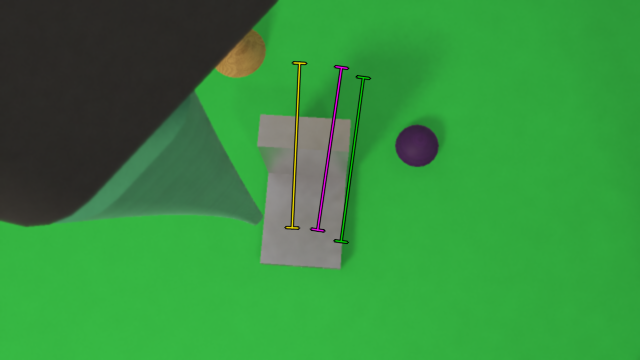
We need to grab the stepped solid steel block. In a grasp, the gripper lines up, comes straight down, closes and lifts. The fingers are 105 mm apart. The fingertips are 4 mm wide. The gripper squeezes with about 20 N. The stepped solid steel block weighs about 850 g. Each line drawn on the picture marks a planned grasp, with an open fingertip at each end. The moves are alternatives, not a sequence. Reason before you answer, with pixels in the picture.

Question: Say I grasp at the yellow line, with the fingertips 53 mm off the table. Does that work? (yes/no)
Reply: Open fingertips: [292, 227] and [299, 63]
Way in: clear.
The fingers overlap it by 19 mm from their tips.
Width at the pads: 19 mm
Once gripped, the pads press on it head-on.
Weight: about 850 g
Center of mass: [305, 174], 14 mm horizontally from the middle of where it's gripped
The pads can hold that.
Answer: yes

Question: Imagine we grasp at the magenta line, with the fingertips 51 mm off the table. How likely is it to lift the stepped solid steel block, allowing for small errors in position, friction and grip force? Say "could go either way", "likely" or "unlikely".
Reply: Open fingertips: [317, 230] and [341, 67]
Way in: clear.
The fingers overlap it by 21 mm from their tips.
Width at the pads: 19 mm
Once gripped, the pads press on it about 5° from head-on.
Weight: about 850 g
Center of mass: [305, 174], 19 mm horizontally from the middle of where it's gripped
The pads can hold that.
Answer: likely
